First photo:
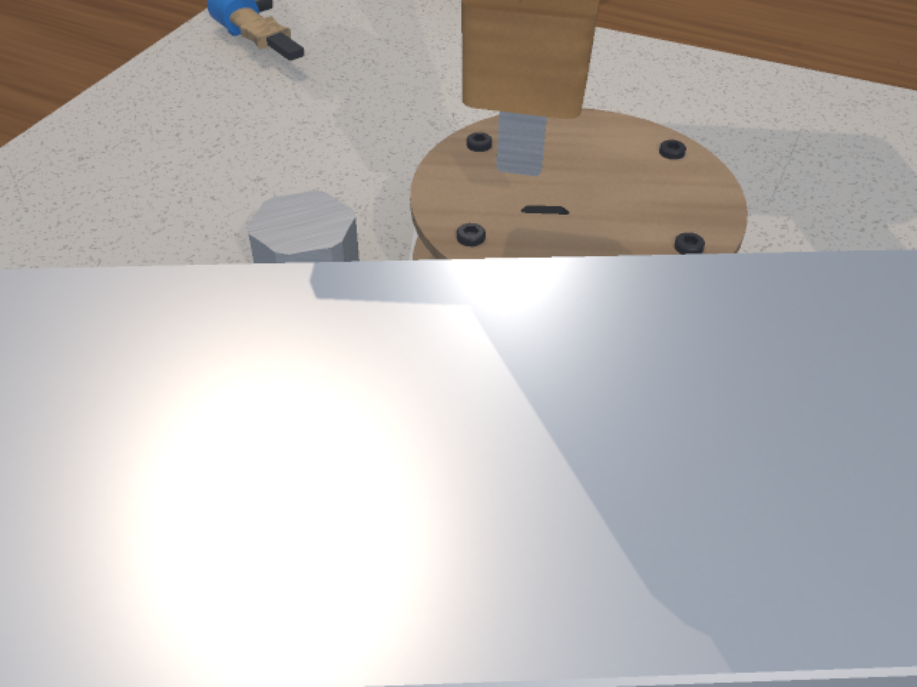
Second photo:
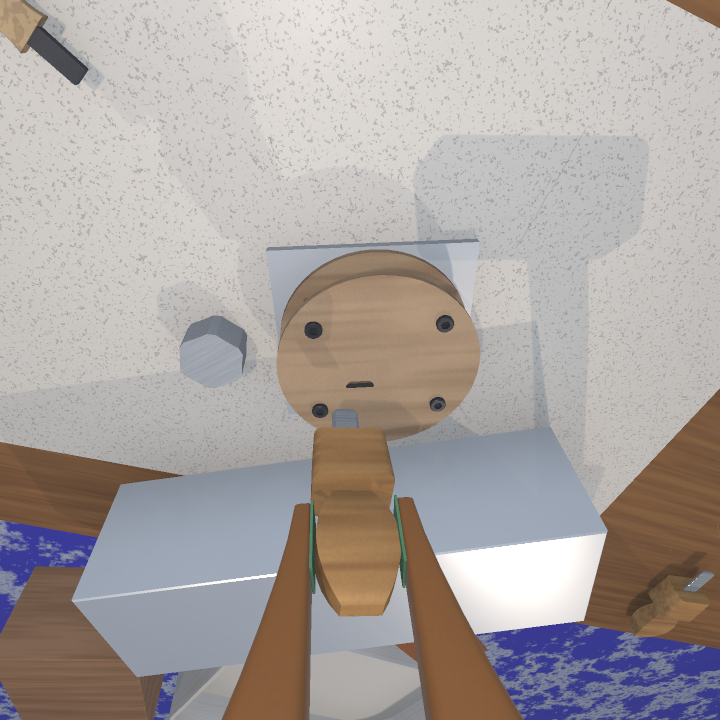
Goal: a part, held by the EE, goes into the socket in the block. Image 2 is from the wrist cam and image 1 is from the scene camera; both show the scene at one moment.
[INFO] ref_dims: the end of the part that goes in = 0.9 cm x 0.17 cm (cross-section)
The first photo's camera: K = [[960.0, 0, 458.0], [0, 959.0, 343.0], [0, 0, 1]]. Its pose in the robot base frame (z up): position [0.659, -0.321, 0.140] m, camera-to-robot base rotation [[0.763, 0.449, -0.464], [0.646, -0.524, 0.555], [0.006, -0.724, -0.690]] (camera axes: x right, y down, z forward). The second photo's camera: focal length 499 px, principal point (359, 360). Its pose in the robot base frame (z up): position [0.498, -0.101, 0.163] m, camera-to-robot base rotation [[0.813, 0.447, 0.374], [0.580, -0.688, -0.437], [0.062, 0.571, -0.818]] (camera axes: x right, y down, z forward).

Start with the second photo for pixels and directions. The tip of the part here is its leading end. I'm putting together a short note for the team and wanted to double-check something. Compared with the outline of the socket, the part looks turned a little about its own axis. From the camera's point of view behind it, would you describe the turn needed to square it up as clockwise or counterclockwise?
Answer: Counterclockwise
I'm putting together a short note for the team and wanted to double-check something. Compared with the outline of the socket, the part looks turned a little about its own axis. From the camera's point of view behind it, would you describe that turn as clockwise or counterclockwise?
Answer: Clockwise
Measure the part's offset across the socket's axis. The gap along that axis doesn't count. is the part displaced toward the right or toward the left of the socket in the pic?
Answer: toward the left
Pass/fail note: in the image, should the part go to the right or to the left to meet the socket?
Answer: To the right
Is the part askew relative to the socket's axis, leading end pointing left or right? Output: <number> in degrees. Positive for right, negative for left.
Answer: -1
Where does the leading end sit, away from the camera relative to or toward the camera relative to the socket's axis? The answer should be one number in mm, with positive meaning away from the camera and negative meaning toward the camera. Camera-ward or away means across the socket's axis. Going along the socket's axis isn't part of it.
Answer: 2.4
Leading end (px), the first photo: (518, 172)
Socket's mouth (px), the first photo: (545, 209)
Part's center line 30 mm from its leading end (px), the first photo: (530, 27)
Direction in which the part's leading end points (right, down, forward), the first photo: [-0.02, 0.72, 0.69]
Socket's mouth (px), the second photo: (360, 384)
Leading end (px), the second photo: (344, 410)
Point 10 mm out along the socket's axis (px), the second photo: (361, 402)
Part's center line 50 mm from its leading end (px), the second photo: (355, 537)
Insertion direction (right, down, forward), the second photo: [-0.06, -0.57, 0.82]
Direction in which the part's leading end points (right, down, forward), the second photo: [-0.08, -0.57, 0.82]
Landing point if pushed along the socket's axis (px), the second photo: (343, 391)
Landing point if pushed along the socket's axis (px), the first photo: (516, 216)
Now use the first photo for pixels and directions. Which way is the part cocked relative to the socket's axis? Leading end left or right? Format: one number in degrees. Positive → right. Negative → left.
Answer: -1
